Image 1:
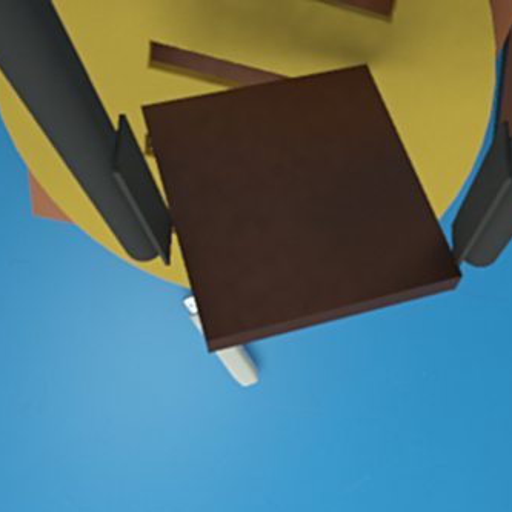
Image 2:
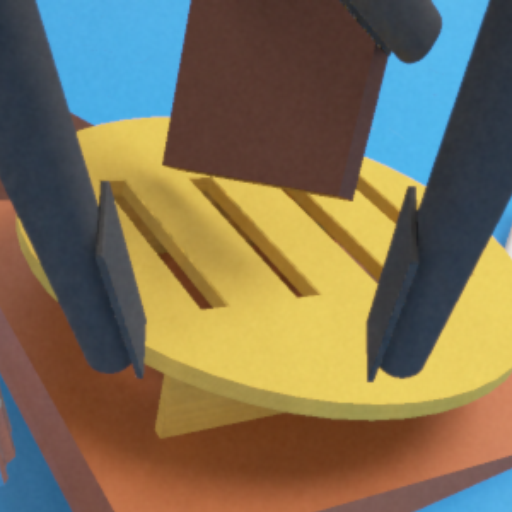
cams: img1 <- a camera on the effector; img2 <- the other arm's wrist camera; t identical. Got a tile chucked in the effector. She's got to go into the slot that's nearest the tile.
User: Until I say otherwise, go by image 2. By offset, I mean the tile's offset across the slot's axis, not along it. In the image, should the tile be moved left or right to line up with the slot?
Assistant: Right
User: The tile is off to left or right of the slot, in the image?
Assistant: Left
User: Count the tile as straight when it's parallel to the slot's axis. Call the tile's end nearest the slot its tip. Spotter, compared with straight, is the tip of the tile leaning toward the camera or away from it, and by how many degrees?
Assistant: Toward the camera, 27°
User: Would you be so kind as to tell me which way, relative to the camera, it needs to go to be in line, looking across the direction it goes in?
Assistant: Away from the camera
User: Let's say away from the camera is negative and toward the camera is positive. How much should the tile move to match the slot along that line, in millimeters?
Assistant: -2.0 mm
